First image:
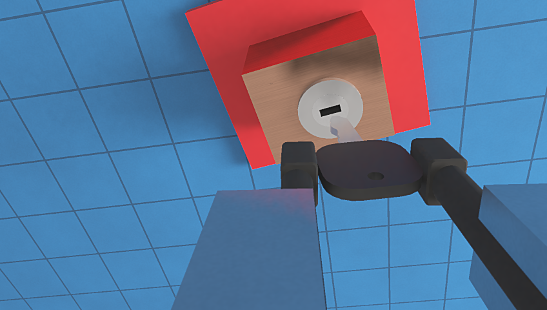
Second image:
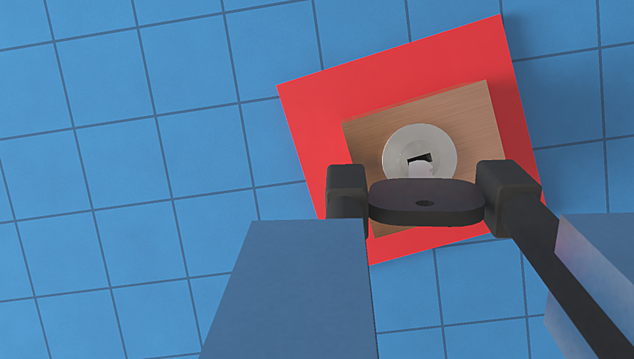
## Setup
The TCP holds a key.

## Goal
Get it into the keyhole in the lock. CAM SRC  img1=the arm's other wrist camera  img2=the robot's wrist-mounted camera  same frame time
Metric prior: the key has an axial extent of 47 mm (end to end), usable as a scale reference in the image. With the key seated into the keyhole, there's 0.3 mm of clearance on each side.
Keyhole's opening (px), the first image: [330, 110]
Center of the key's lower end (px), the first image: [334, 119]
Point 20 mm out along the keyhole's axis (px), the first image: [335, 139]
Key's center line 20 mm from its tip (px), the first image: [350, 144]
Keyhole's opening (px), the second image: [419, 160]
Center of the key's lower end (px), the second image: [420, 164]
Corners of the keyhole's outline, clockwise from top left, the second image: [406, 159], [430, 152], [432, 161], [409, 168]
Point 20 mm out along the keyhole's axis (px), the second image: [431, 169]
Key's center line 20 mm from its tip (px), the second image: [422, 182]
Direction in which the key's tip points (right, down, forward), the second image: [0.19, -0.27, 0.94]
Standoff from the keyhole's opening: 7 mm
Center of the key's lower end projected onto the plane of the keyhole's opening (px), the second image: [416, 161]
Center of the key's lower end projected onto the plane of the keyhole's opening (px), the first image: [332, 109]
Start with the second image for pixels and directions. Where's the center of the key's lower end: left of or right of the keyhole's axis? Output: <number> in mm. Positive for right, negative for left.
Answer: -1
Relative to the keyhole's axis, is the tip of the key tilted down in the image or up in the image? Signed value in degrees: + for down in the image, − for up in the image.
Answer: -6.3
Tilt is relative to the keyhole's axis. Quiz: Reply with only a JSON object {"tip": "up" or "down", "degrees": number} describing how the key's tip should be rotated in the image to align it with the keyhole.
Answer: {"tip": "down", "degrees": 6.3}
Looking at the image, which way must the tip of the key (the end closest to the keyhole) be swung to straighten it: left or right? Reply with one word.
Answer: left
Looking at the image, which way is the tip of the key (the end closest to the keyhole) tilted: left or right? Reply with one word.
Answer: right
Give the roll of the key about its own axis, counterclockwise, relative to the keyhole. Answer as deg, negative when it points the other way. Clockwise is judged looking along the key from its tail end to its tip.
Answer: -15.1
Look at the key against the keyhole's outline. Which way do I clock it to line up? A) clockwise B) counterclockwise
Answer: B
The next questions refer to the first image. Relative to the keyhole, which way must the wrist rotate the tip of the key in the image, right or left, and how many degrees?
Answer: Right, 9.2 degrees
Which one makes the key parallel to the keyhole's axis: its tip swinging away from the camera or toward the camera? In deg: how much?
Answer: 4.4° toward
